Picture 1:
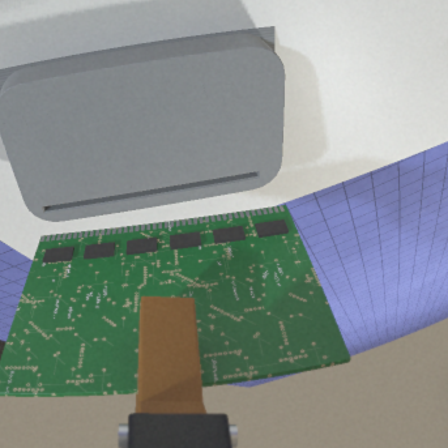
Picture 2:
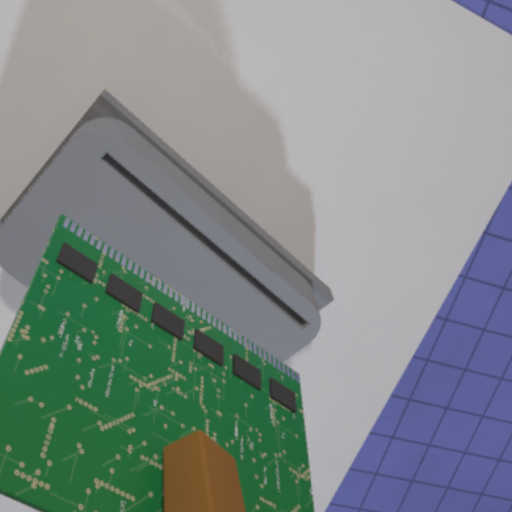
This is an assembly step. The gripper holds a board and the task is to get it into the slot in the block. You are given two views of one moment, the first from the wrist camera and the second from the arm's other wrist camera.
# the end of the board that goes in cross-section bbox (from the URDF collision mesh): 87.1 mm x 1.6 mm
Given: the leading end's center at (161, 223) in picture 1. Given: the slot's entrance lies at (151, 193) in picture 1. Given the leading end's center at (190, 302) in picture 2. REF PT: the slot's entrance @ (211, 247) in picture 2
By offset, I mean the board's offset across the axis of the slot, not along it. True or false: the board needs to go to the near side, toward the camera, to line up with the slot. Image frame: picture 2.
True
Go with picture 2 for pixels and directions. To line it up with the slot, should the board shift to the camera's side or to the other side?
the camera's side
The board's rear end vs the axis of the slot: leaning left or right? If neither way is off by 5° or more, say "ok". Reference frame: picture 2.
ok
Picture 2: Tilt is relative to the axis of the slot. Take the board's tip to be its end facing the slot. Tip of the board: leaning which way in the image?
Right
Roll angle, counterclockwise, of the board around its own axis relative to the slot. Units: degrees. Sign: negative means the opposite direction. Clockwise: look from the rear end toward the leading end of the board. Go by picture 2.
1
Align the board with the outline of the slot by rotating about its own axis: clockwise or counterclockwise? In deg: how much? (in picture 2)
Clockwise, 1°
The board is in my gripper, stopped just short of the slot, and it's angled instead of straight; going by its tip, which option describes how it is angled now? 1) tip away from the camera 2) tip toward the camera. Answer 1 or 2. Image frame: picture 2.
2
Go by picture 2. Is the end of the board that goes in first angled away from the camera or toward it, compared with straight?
toward
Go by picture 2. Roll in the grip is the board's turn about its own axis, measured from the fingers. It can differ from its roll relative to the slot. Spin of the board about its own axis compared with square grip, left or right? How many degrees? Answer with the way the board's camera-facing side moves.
Left, 12°
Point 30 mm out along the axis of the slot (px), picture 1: (160, 246)
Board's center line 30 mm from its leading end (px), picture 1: (163, 281)
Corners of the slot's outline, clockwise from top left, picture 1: (46, 207), (255, 172), (255, 177), (47, 211)
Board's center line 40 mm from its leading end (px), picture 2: (178, 428)
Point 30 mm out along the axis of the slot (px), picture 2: (211, 300)
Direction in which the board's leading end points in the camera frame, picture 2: [0.11, -0.64, 0.76]
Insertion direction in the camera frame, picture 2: [0.09, -0.50, 0.86]
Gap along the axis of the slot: 0.0258 m
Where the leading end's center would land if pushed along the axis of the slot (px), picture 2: (193, 257)
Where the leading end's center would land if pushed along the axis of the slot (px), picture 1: (153, 179)
